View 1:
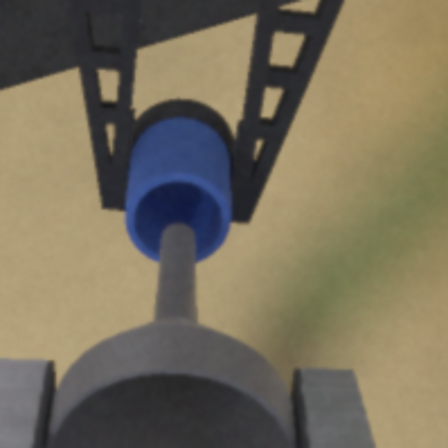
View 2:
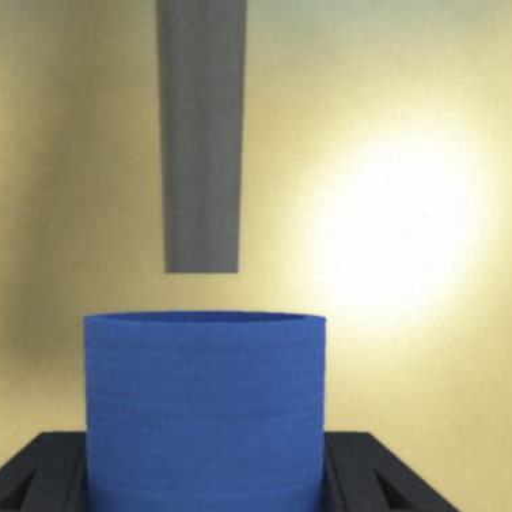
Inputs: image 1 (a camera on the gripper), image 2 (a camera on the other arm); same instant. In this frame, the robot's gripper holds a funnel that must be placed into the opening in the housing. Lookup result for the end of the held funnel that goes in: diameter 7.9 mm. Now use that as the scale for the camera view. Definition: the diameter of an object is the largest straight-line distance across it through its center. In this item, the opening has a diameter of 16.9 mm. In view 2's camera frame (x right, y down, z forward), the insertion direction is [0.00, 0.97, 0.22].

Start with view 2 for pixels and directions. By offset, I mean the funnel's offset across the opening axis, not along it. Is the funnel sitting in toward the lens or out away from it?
out
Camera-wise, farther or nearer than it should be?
Farther
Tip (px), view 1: (178, 238)
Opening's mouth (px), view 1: (177, 221)
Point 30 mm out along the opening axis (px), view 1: (174, 314)
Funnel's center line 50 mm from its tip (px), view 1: (172, 412)
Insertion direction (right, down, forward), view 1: [0.04, -0.68, 0.73]
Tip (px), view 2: (201, 273)
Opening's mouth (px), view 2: (205, 316)
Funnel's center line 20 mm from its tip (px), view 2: (201, 14)
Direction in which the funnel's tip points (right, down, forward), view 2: [0.00, 0.97, 0.22]
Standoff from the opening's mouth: 3 mm
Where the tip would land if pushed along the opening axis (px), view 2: (201, 315)
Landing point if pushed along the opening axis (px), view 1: (178, 228)
